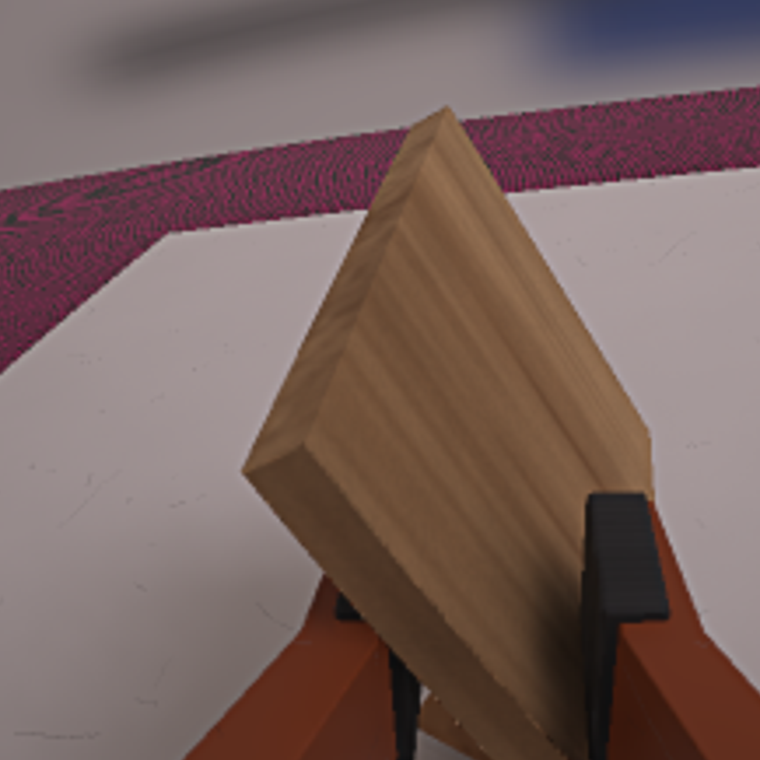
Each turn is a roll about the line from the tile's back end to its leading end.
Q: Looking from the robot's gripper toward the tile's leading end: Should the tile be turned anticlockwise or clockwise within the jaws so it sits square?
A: clockwise

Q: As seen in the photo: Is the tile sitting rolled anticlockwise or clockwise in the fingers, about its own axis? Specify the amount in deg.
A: 31° anticlockwise

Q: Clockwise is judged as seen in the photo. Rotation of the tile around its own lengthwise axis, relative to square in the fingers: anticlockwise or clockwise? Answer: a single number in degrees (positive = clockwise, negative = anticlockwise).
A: -31
